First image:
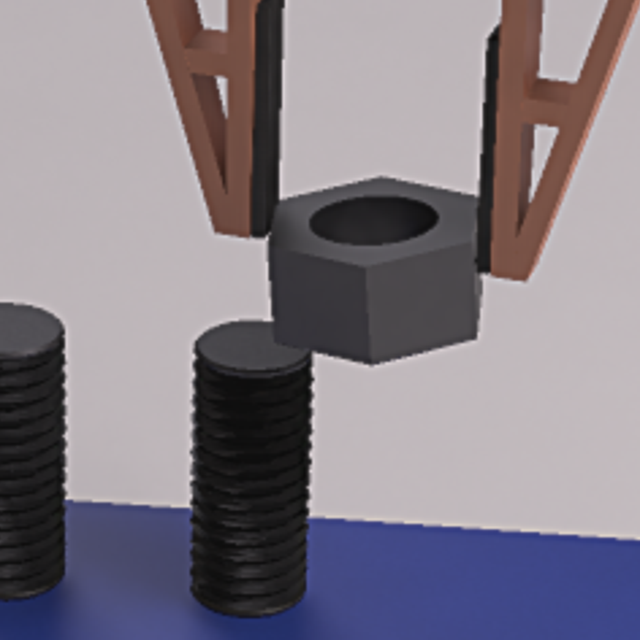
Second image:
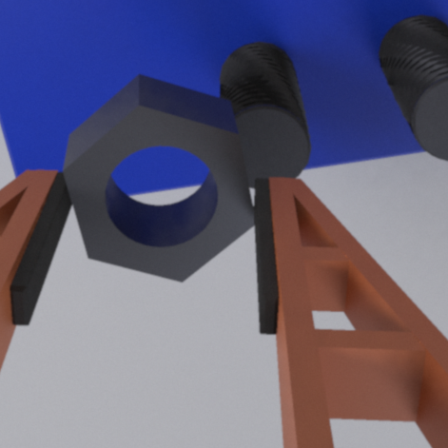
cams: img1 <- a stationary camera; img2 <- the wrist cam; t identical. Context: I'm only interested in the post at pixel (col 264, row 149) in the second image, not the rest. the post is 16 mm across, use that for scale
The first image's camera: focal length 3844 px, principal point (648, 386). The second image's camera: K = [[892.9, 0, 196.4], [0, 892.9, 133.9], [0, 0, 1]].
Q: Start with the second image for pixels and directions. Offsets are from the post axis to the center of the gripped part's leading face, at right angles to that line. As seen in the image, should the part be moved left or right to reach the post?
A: Right
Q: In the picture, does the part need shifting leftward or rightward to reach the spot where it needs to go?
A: It needs shifting rightward.
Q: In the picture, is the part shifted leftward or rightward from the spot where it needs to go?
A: It's shifted leftward.
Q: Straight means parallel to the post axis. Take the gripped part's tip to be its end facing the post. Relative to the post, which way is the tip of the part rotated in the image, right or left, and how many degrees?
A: Left, 5 degrees
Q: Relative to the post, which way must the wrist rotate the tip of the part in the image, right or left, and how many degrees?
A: Right, 5 degrees
